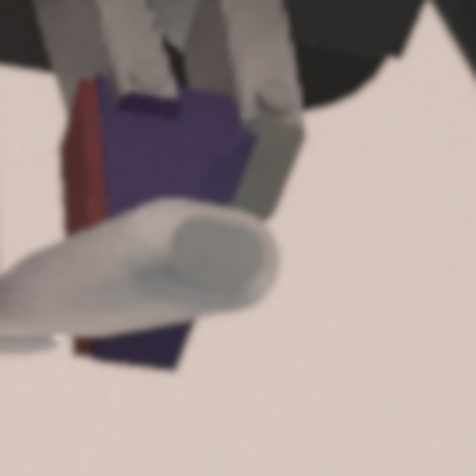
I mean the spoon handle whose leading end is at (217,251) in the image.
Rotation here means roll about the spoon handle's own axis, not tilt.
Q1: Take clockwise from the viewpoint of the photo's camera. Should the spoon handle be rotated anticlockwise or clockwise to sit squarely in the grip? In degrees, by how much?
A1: 2° anticlockwise

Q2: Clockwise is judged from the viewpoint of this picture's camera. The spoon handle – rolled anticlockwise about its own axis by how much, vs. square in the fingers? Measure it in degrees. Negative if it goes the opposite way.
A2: -2

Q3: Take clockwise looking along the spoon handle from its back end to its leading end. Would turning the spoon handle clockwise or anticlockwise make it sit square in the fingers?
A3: Clockwise
